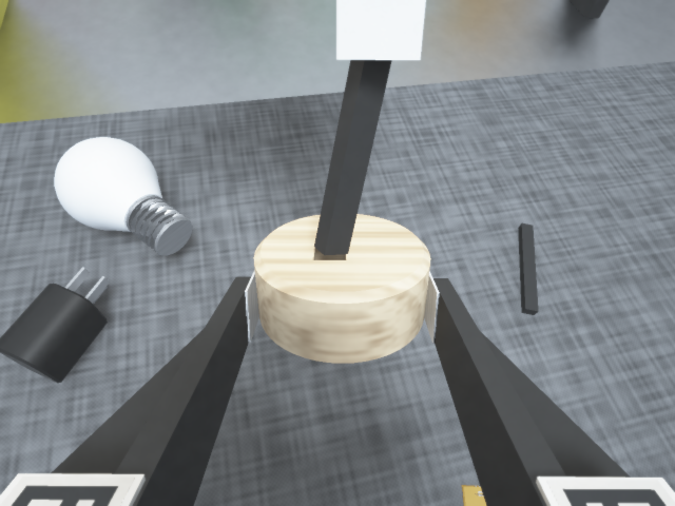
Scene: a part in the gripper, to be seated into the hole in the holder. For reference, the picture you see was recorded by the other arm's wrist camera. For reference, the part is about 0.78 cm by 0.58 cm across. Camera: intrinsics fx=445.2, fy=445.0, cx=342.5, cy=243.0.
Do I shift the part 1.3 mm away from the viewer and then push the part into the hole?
Not yet. Swing the part's tail end 11 degrees to the left and 7 degrees toward the viewer, pivoting on its tip. Roll it 32 degrees clockwise, as seen from its tail end. Then make that move, and slide it straight in.
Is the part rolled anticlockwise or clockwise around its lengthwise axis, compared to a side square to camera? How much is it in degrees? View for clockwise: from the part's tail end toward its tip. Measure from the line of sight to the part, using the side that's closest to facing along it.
35 degrees anticlockwise
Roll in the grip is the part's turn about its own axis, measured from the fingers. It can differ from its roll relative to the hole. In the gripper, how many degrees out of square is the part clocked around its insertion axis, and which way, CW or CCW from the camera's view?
31° CCW
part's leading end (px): (331, 250)
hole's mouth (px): (330, 253)
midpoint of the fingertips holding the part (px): (374, 54)
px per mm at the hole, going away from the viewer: 1.7
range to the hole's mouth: 12.5 cm
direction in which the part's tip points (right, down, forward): [-0.20, 0.92, 0.34]
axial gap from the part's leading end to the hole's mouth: 1.7 mm
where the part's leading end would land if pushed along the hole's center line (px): (331, 255)
